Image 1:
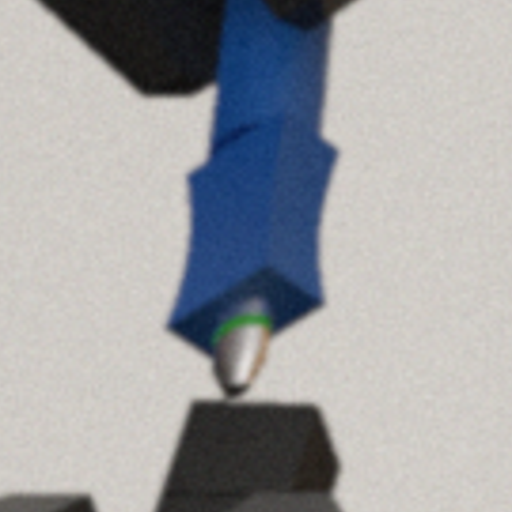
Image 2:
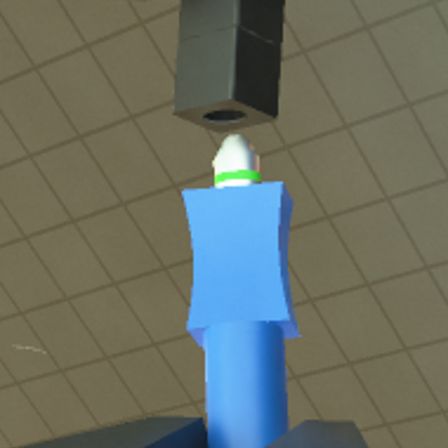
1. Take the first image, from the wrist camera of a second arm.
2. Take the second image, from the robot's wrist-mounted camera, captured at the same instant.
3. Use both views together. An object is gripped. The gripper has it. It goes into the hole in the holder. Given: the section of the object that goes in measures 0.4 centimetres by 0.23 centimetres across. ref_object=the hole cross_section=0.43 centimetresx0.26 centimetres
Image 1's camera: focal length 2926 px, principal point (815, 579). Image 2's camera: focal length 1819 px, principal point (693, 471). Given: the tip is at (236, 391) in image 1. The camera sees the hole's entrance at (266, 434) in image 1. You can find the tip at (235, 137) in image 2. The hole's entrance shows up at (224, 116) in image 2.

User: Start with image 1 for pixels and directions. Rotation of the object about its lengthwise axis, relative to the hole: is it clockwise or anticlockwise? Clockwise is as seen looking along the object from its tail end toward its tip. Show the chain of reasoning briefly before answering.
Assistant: Across its tip, its midline runs from (229, 386) to (242, 395)
Matched to the hole, that would run from (233, 385) to (238, 397)
So it's rolled about 33° clockwise
Answer: clockwise

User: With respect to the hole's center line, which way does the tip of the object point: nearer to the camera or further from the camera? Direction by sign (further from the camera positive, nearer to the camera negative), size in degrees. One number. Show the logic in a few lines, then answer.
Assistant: Tip at (236, 391)
30 mm back along its center line: (278, 28)
If it were straight, that would be at (354, 30)
The difference has a component of 18.7 px further from the camera
At about 11.21 px/mm, that's 18.7 / 11.21 = 1.7 mm
Its tail end leans asin(1.7 / 30) = 3° that way, so its tip points nearer to the camera
Answer: -3

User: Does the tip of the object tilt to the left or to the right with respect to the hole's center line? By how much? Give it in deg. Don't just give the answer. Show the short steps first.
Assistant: Tip at (236, 391)
30 mm back along its center line: (278, 28)
If it were straight, that would be at (354, 30)
The difference has a component of 72.7 px to the left
At about 16.38 px/mm, that's 72.7 / 16.38 = 4.4 mm
Its tail end leans asin(4.4 / 30) = 8° that way, so its tip points to the right
Answer: 8° right

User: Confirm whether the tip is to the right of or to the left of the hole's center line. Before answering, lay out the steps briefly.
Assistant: Tip at (236, 391), hole at (266, 434)
Gap along the axis ≈ 2.6 mm
Pushed straight in, it lands at (224, 425)
Its miss has a component of 42.9 px to the left
Scale that way ≈ 18.24 px/mm
Offset = 42.9 / 18.24 = 2.4 mm
Answer: left
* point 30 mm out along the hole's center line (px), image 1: (383, 67)
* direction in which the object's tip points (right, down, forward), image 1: [0.03, 0.80, -0.60]
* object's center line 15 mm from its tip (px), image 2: (242, 298)
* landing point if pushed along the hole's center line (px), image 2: (237, 109)
